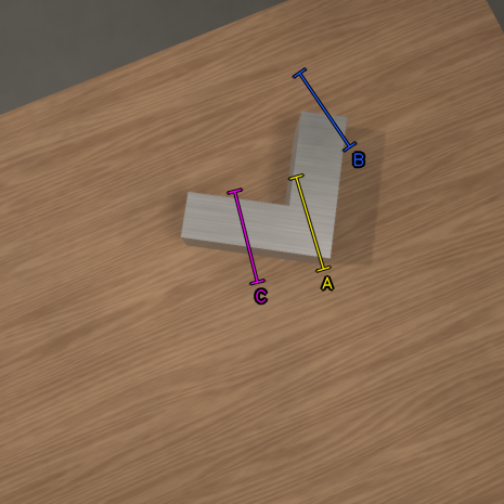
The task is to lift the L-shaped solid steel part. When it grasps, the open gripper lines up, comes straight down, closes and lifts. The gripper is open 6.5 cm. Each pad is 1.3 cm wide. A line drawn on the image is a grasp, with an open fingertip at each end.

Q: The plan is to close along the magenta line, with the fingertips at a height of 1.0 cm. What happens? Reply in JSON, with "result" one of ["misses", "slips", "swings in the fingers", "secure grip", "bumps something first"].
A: {"result": "swings in the fingers"}
